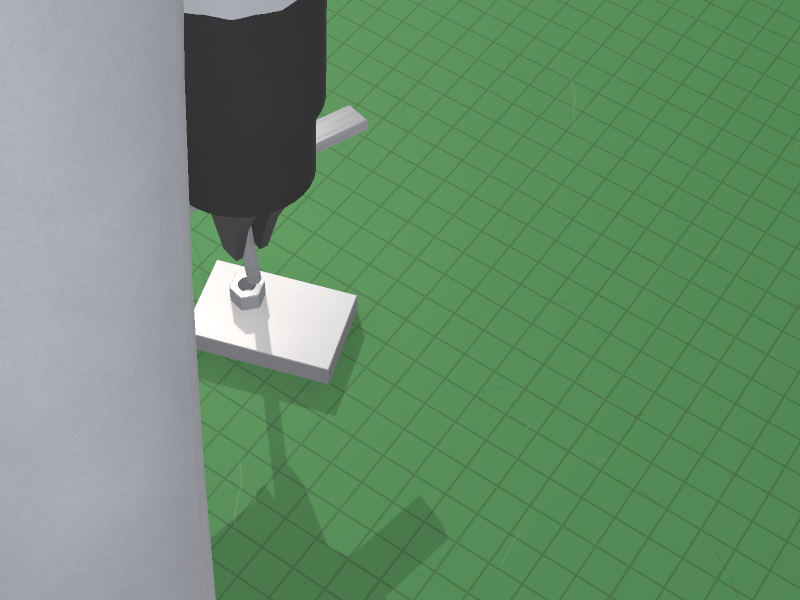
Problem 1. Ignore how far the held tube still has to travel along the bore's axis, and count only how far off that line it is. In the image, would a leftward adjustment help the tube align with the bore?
Yes

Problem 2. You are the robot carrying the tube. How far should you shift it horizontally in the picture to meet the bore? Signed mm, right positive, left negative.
-4 mm

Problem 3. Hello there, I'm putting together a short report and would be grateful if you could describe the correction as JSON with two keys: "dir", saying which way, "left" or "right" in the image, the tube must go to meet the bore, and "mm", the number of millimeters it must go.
{"dir": "left", "mm": 4}

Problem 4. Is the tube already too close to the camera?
No

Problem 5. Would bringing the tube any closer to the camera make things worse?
No

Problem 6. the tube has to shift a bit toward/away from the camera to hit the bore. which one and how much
toward, 2 mm

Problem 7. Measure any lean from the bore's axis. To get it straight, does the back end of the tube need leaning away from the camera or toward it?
Away from the camera

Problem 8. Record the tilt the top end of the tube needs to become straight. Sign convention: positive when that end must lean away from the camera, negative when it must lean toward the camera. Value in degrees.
11.0°

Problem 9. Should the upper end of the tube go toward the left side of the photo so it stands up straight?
No
